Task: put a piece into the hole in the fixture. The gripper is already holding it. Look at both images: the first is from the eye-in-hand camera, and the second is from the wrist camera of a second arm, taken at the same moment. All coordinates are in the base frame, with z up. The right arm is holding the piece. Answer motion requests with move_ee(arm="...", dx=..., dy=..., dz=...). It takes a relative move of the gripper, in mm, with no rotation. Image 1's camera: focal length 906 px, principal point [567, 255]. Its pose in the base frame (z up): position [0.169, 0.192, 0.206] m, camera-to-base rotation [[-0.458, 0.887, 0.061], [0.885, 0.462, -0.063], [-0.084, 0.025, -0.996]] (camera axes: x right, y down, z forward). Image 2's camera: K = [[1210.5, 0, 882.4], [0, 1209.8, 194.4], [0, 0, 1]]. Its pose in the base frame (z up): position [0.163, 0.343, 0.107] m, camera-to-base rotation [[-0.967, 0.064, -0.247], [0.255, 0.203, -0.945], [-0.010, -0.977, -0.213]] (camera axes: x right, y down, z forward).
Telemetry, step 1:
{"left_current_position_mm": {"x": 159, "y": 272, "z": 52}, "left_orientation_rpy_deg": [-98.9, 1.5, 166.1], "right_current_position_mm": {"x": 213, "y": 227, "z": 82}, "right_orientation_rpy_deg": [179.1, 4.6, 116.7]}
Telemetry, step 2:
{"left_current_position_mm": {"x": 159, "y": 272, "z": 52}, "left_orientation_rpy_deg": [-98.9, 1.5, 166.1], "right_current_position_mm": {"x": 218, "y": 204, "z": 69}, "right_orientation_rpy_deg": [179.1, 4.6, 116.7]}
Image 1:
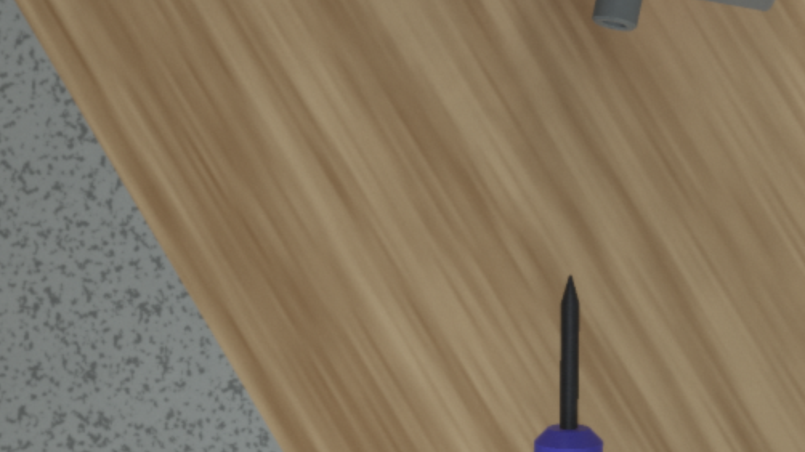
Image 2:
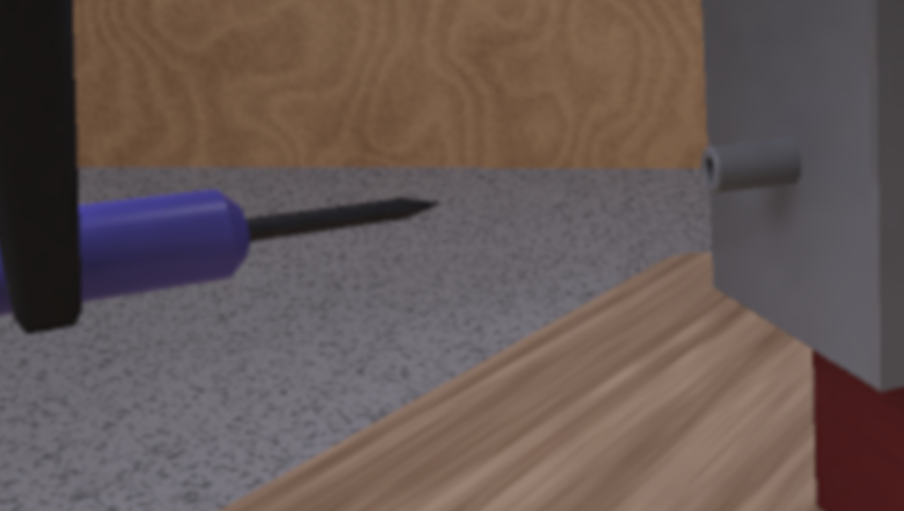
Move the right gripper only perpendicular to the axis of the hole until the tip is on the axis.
move_ee(arm="right", dx=0, dy=-1, dz=0)
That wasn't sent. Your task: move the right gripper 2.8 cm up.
move_ee(arm="right", dx=0, dy=0, dz=28)
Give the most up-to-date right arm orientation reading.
[179.1, 4.6, 116.7]
